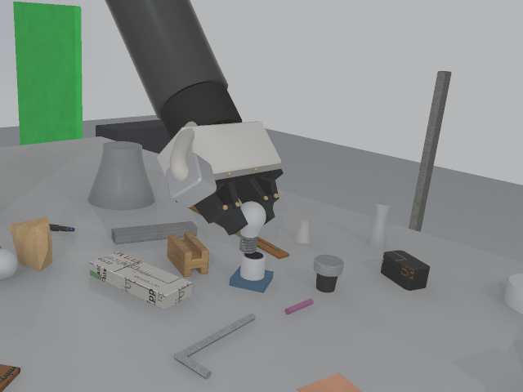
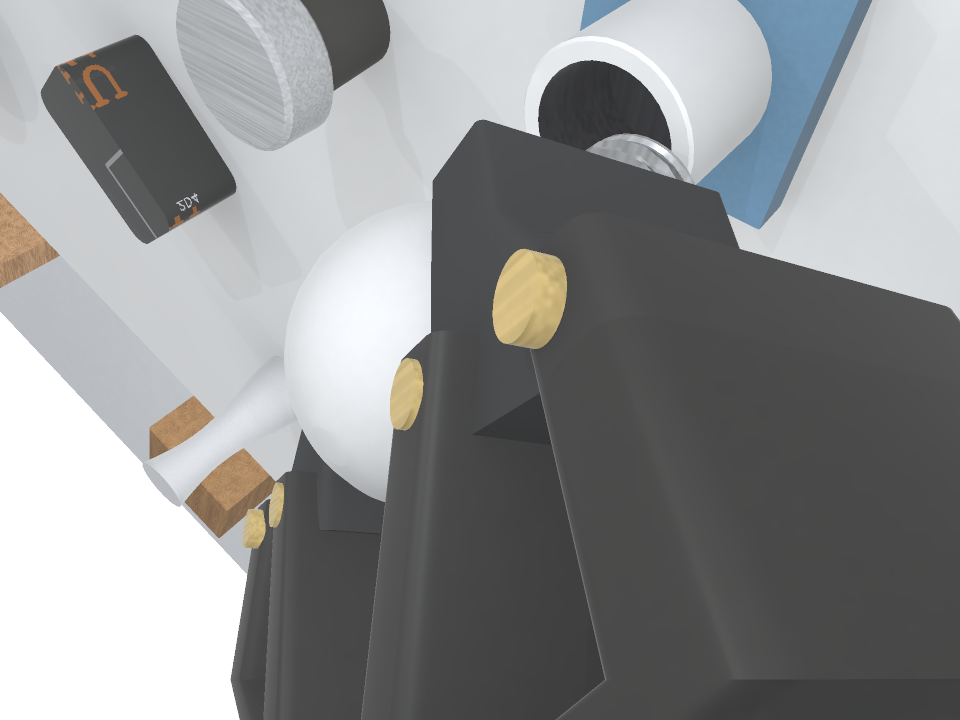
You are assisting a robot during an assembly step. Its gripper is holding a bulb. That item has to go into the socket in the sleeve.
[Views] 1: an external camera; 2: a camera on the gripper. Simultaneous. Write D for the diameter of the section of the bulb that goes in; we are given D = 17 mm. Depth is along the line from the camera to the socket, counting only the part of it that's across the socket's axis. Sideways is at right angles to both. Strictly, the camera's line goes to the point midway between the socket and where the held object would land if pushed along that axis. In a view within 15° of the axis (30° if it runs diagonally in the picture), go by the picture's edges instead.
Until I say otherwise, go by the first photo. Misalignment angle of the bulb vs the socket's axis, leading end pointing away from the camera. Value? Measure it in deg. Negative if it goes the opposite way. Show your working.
If it were straight, the bulb would be seen about 67° from end-on
It's seen about 64° from end-on
Its tail end leans 67 - 64 = 3° closer to the camera, so its leading end points farther from the camera
Answer: 3
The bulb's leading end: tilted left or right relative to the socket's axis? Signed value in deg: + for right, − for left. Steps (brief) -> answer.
Leading end at [247, 249]
30 mm back along its center line: [250, 221]
If it were straight, that would be at [250, 221]
The difference has a component of 0.3 px right
At about 1.05 px/mm, that's 0.3 / 1.05 = 0.3 mm
Its tail end leans asin(0.3 / 30) = 1° that way, so its leading end points left
Answer: -1
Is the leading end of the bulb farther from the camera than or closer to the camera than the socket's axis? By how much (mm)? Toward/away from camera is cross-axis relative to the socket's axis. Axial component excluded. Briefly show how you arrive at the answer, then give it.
The first photo: leading end at [247, 249], socket at [253, 255]
The second photo: leading end at [639, 199], socket at [601, 138]
Let g be the gap along the axis, d the offset away from the first photo's camera, and s the offset to the right in the first photo
s ≈ -6.5 mm
In the first photo it looks 4.4 mm out along the axis: 0.92 g + 0.4 d = 4.4
In the second photo it looks 8.3 mm across the axis (down is positive): 0.76 d - 0.65 s = 8.3
Solving: g = 2.5 mm, d = 5.4 mm
Answer: 5.4 mm farther
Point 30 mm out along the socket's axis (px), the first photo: [256, 226]
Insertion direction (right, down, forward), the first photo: [-0.09, 0.95, 0.30]
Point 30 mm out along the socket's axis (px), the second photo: [439, 262]
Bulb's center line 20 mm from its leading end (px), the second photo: [539, 279]
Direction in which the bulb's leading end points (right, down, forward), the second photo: [0.63, -0.53, 0.57]
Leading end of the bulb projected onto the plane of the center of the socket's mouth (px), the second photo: [649, 189]
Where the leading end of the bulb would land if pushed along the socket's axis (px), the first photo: [247, 252]
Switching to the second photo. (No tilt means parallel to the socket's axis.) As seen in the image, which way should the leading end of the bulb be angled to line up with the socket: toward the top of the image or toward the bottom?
top
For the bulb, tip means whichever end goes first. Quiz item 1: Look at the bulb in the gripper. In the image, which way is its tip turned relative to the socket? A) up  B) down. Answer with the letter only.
B
